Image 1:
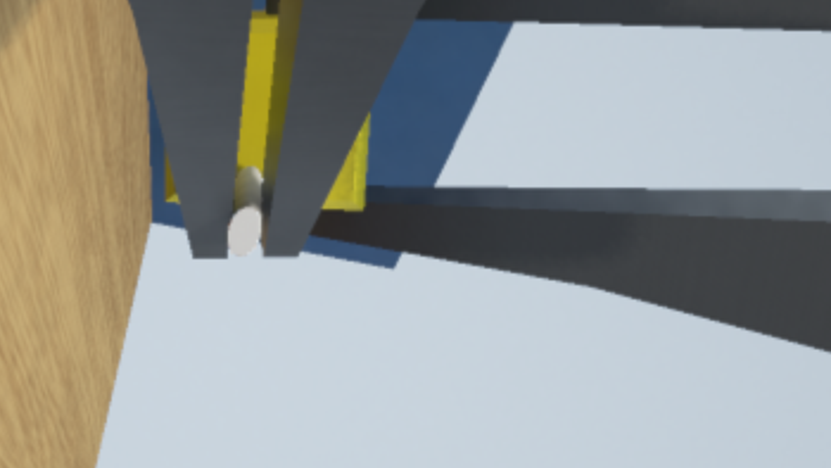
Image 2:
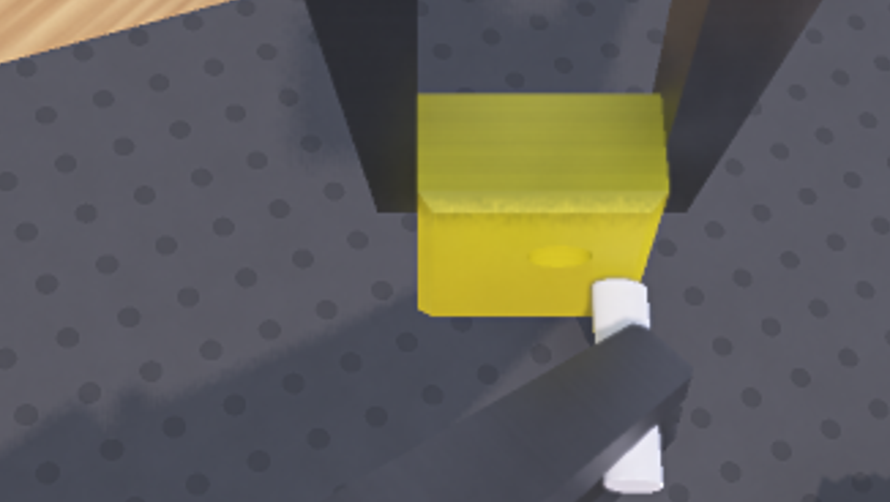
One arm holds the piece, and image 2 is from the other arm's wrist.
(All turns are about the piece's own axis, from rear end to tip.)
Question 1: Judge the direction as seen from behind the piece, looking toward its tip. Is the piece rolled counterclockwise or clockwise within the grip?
Clockwise
